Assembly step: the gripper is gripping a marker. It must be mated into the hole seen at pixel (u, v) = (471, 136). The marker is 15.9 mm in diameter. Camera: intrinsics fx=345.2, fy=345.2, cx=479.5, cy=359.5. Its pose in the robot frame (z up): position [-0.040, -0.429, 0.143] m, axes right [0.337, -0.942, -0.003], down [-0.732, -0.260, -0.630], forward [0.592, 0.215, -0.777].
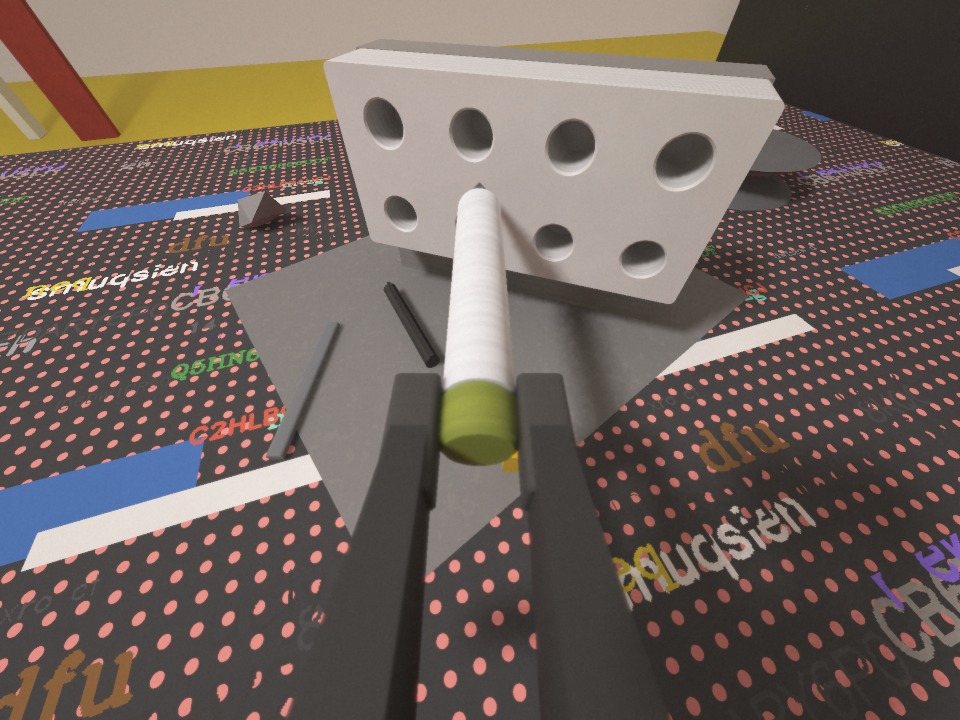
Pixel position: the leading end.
(479, 184)
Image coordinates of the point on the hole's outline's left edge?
(451, 133)
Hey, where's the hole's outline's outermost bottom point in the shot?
(471, 159)
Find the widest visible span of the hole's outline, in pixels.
51
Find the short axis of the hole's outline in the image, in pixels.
40
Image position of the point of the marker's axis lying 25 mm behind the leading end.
(479, 214)
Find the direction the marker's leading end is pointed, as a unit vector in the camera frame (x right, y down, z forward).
[0.00, -0.76, 0.65]
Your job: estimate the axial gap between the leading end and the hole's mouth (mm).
6.3
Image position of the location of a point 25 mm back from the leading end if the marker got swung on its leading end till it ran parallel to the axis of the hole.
(456, 213)
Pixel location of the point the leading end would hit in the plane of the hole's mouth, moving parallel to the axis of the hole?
(484, 178)
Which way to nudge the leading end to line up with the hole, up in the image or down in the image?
up
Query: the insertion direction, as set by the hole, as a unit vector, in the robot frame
[1.00, 0.00, 0.00]
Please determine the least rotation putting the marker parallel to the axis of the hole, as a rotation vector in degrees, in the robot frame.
[0, -1, -20]
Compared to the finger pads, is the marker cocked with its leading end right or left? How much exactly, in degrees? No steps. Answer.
0.0°
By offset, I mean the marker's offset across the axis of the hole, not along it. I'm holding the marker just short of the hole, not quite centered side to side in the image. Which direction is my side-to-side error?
Rightward.
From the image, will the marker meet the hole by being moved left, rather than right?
Yes
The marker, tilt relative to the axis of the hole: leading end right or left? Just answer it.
left
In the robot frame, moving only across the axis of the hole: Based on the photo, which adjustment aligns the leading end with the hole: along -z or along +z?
+z
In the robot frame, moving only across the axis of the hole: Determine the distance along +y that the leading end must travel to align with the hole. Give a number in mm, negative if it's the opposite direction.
+5.5
